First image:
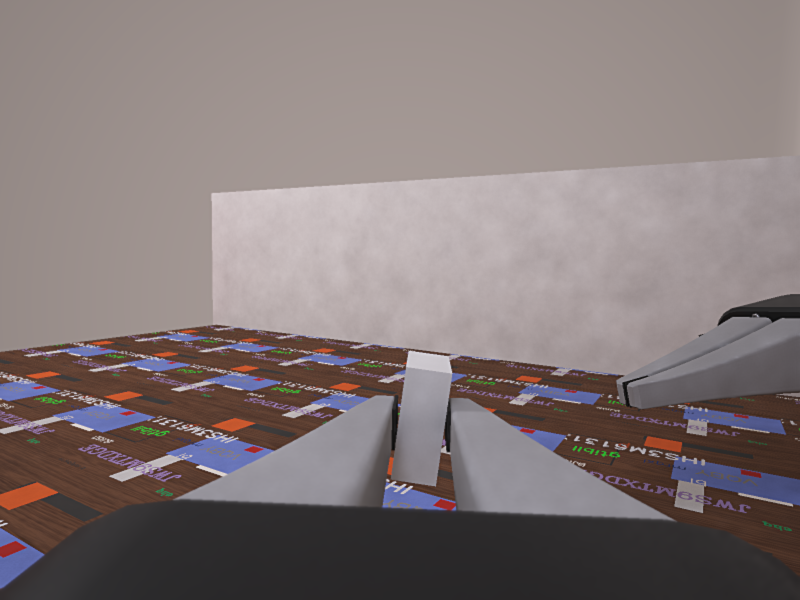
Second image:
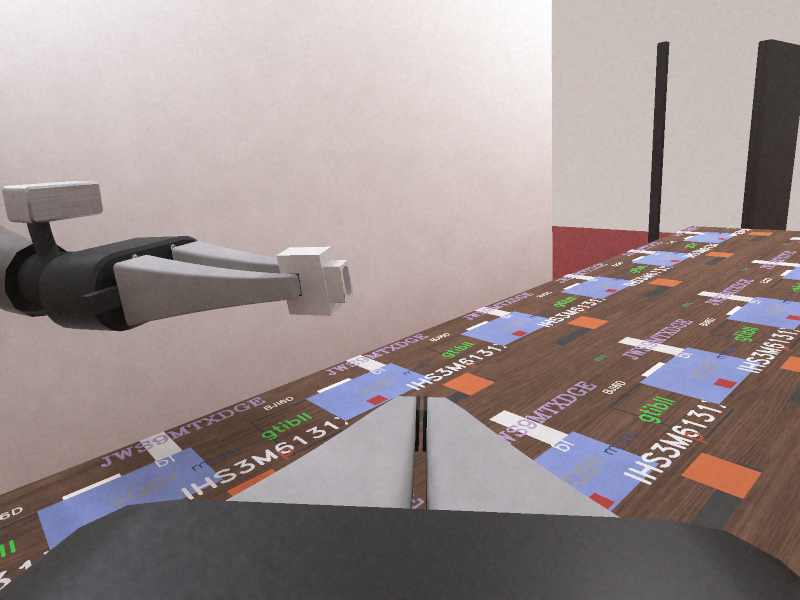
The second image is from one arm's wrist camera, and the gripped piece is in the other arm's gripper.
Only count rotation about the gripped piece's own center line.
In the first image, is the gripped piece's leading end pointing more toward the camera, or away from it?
away
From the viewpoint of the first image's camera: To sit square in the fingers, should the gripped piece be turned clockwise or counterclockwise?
counterclockwise
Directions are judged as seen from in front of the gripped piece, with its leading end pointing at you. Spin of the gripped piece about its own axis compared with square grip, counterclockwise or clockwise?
counterclockwise
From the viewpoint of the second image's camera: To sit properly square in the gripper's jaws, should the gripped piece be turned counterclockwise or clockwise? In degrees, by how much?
clockwise, 7 degrees
